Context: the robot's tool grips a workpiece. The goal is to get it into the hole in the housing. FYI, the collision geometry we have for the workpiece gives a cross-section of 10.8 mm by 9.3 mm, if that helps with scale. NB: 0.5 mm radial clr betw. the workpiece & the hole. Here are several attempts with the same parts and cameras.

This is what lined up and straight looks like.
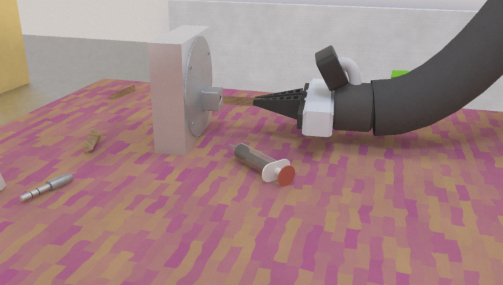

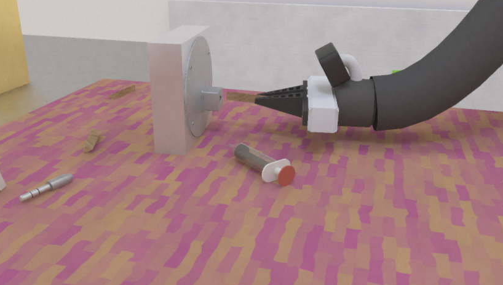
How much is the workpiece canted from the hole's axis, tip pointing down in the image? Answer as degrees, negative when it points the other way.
-3.3
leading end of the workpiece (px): (227, 95)
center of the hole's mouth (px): (220, 99)
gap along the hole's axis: 6.1 mm

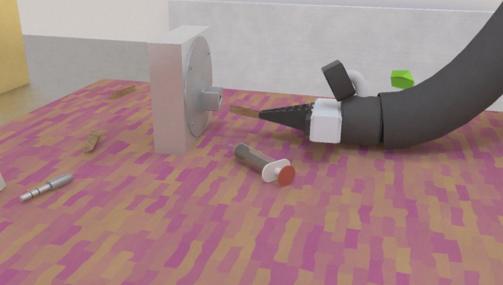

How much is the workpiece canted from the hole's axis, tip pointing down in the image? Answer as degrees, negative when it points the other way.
-8.9
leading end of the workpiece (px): (230, 107)
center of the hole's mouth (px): (220, 99)
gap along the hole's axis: 13.8 mm

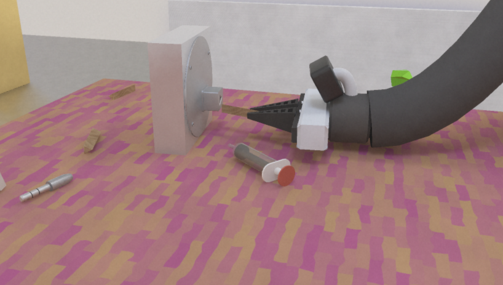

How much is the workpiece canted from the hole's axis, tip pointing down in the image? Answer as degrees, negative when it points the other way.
-5.9
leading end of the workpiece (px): (222, 107)
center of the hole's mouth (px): (220, 99)
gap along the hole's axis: 2.9 mm

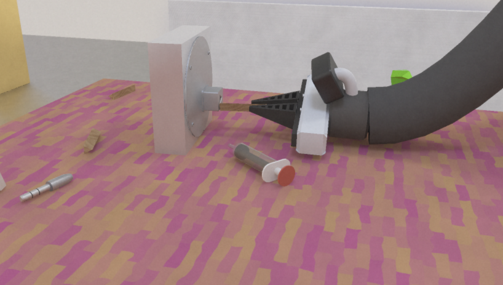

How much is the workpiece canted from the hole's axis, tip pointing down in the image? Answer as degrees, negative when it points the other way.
1.7
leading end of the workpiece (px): (220, 105)
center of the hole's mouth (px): (220, 99)
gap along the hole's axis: 0.2 mm

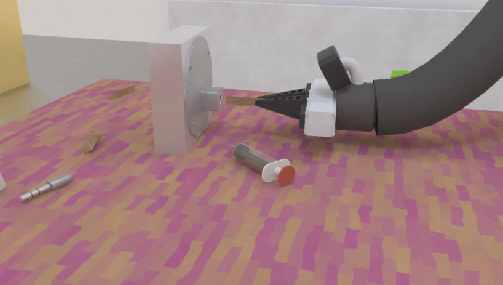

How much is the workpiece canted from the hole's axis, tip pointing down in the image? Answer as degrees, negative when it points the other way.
-0.4
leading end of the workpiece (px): (226, 99)
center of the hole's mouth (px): (220, 99)
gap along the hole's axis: 7.0 mm

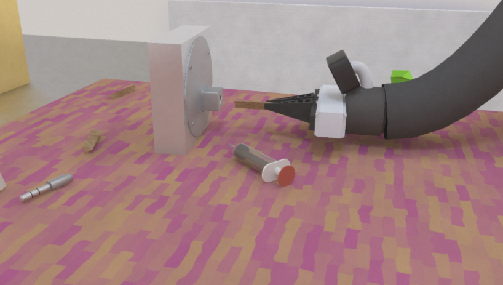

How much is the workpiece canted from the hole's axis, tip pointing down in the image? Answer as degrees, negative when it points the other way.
0.0
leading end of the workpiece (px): (235, 102)
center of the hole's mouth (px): (220, 99)
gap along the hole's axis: 17.9 mm
